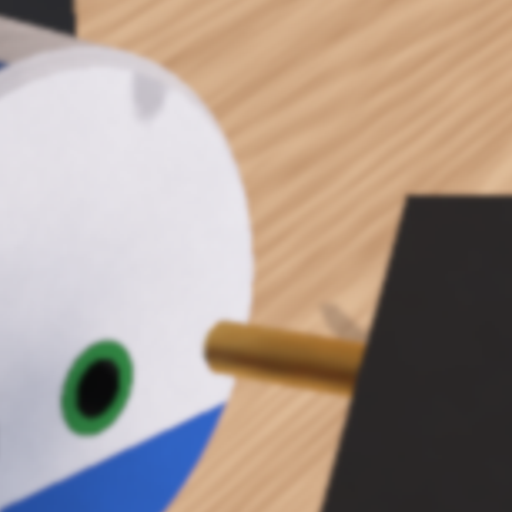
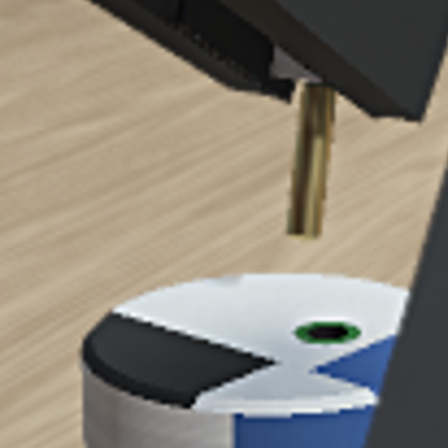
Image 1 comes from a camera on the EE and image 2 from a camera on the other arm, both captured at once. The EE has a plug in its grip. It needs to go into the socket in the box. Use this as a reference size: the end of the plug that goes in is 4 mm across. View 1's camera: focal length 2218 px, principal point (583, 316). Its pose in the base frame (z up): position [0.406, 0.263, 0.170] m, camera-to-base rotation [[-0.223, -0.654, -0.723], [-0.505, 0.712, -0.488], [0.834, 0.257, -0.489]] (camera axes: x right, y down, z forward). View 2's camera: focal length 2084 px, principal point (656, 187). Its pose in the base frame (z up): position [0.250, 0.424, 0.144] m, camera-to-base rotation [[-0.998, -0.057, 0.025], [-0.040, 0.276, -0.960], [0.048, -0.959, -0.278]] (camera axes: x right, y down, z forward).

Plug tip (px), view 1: (212, 345)
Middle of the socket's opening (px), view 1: (97, 388)
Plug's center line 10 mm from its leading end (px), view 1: (337, 366)
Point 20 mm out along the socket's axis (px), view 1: (307, 466)
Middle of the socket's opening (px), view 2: (327, 332)
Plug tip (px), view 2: (302, 239)
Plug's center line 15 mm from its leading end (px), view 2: (317, 107)
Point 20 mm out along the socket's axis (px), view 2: (328, 161)
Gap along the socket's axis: 9.4 mm
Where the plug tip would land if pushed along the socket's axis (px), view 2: (302, 317)
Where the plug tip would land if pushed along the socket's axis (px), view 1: (115, 311)
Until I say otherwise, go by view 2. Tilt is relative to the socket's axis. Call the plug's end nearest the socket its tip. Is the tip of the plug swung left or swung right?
It's swung left.
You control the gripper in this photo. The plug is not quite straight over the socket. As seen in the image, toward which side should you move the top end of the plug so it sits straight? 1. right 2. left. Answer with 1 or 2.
2
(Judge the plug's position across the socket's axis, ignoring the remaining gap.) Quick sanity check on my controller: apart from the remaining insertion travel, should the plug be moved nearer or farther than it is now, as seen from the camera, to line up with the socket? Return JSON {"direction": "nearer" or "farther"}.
{"direction": "nearer"}
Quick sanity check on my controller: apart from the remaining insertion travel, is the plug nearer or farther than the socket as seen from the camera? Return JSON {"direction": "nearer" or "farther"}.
{"direction": "farther"}
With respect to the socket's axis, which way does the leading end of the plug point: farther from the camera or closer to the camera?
Closer
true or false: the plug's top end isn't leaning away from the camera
false
